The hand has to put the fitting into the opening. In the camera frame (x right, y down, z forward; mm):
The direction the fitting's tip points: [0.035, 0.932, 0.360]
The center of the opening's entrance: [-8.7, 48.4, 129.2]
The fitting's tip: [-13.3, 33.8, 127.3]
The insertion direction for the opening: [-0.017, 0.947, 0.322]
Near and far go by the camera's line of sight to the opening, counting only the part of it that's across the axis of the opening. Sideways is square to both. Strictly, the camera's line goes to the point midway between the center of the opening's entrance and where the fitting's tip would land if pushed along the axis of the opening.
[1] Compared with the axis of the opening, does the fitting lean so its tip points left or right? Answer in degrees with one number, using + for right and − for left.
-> 3
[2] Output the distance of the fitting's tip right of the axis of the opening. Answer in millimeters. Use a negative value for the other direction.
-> -4.6
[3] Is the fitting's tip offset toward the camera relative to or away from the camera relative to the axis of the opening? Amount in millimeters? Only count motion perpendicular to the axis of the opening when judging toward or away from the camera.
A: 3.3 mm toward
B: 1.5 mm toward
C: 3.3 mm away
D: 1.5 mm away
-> C
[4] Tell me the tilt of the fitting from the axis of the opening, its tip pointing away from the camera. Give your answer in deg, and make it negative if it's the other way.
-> 2
